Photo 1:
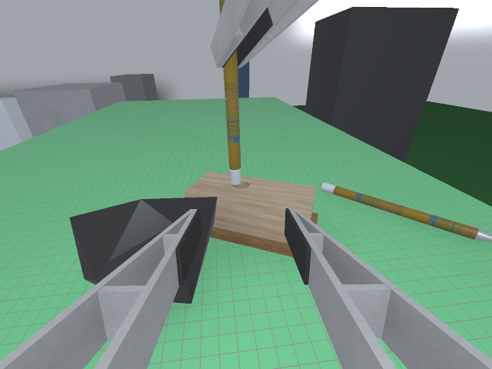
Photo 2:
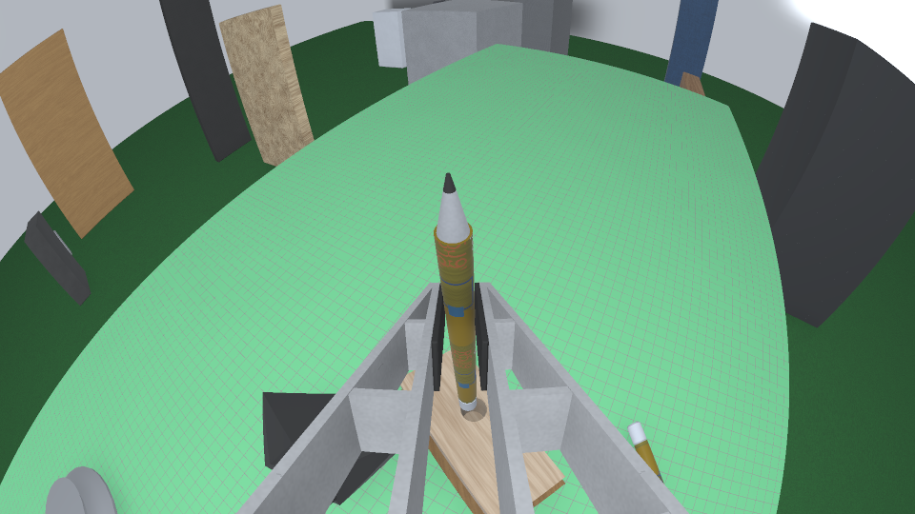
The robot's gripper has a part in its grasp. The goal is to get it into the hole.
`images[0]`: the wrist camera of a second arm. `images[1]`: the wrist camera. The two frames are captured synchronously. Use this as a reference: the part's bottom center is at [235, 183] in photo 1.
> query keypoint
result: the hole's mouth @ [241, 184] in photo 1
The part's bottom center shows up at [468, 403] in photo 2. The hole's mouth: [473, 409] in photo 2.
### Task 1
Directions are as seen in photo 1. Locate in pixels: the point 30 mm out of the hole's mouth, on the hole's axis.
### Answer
[240, 147]
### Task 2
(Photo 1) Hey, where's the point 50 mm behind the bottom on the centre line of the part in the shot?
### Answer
[232, 117]
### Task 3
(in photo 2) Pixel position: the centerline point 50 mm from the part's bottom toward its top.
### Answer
[464, 362]
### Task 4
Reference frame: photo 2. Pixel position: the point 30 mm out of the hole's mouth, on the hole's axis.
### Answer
[474, 388]
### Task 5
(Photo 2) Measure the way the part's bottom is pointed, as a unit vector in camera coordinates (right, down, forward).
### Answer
[0.05, 0.67, 0.74]
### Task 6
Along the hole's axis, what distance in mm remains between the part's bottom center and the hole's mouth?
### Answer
0.8 mm
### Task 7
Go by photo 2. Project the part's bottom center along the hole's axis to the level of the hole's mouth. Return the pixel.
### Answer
[468, 403]
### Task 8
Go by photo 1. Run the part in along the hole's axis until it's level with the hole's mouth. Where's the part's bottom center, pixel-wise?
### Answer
[235, 184]
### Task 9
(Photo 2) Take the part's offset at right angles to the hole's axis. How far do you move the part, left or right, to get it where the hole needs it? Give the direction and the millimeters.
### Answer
2.9 mm right
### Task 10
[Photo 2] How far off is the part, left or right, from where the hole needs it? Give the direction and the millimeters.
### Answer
2.9 mm left
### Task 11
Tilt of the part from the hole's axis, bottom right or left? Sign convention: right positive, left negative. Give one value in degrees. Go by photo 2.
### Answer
1
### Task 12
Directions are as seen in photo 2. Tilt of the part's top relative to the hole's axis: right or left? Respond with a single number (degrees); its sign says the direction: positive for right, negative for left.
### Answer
-1
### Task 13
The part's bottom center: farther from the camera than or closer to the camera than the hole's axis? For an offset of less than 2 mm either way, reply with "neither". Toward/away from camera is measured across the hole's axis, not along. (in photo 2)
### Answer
Farther
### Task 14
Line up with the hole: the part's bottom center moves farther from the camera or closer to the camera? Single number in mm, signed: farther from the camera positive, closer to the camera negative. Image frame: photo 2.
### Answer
-2.8
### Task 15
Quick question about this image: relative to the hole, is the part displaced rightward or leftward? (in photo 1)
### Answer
It's displaced leftward.
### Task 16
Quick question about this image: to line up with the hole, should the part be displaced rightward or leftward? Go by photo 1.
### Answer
It should be displaced rightward.
